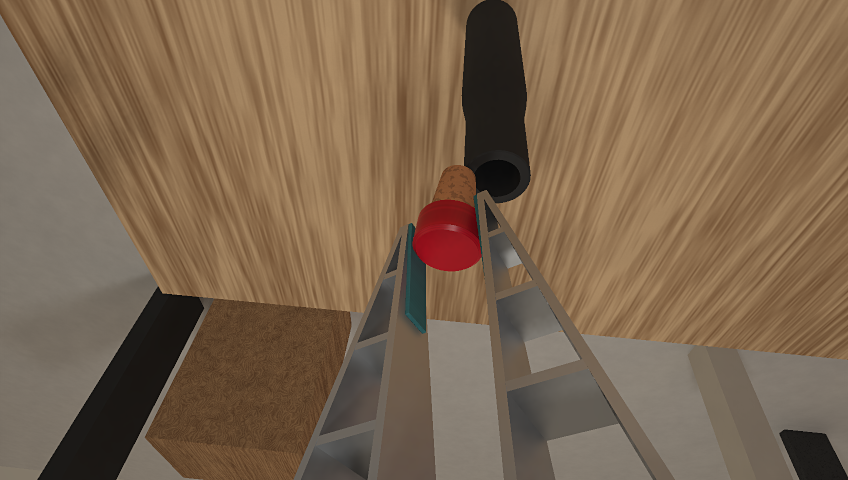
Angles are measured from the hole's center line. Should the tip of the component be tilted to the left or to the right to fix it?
The tip should be tilted to the left.

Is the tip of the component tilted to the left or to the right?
The tip is tilted to the right.

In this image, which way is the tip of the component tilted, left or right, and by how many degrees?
Right, 4 degrees

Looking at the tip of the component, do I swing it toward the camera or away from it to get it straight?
Away

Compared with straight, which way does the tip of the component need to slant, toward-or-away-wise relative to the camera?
Away from the camera

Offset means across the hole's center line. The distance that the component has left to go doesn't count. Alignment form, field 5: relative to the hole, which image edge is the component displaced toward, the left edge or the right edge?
Left edge

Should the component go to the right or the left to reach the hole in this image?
The right
